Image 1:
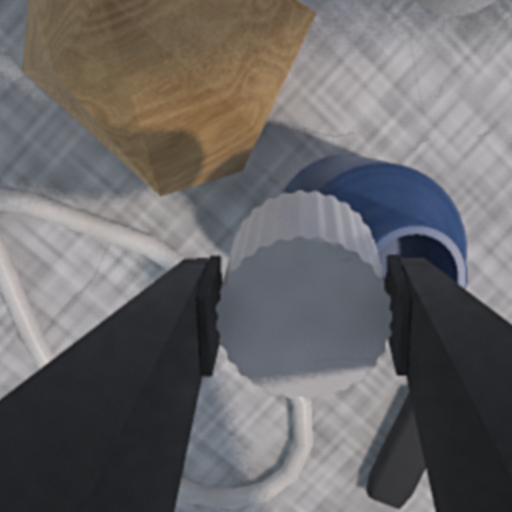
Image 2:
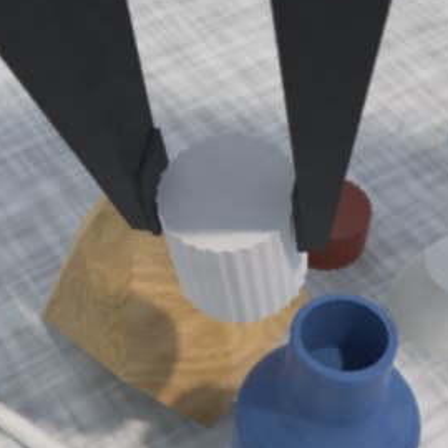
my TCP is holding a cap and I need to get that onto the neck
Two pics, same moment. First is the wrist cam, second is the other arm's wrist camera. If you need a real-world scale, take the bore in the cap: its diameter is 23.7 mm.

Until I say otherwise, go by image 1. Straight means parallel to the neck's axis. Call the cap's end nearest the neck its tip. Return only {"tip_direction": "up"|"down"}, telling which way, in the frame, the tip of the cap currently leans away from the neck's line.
{"tip_direction": "up"}
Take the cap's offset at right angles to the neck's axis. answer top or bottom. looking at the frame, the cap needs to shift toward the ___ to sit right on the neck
bottom
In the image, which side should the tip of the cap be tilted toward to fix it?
Left
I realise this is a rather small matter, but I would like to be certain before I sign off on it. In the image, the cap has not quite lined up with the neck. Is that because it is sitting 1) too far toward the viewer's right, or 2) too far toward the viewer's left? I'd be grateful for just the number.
2
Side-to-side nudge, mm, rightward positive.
23.8 mm
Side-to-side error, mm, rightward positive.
-23.8 mm
